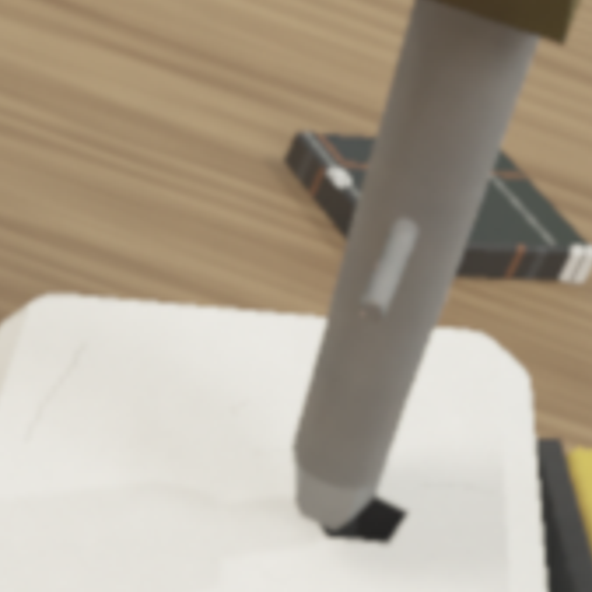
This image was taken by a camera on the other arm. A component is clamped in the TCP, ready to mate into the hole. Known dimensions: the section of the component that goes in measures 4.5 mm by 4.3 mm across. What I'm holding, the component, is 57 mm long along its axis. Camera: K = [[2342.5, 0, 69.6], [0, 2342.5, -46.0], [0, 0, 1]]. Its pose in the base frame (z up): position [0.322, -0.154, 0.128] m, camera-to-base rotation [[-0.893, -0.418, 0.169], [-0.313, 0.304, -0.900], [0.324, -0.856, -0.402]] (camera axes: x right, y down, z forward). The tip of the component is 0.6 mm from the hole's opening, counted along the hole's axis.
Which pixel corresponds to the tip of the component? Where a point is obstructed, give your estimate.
(324, 506)
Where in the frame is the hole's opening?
(358, 516)
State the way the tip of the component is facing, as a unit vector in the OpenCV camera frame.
[-0.14, 0.79, 0.59]
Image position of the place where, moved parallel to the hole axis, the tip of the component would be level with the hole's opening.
(323, 515)
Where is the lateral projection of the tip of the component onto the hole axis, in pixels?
(359, 506)
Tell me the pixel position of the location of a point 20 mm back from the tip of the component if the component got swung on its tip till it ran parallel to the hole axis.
(349, 147)
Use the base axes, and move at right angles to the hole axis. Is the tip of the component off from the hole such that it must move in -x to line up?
Yes
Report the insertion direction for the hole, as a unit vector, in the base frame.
[-0.31, -0.03, -0.95]
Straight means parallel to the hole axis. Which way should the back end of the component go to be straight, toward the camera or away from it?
Away from the camera, by 15°.
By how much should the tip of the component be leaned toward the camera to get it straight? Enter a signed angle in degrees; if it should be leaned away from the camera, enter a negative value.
15°
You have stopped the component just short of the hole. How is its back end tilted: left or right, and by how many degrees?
Right, 9°
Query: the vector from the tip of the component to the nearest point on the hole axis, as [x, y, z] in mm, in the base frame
[-1.6, -0.5, 0.5]
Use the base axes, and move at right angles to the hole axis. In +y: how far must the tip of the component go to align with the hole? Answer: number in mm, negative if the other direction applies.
-1
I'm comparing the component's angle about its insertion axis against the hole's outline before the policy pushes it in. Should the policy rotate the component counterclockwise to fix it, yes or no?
Yes.
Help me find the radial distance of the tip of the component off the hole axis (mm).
2
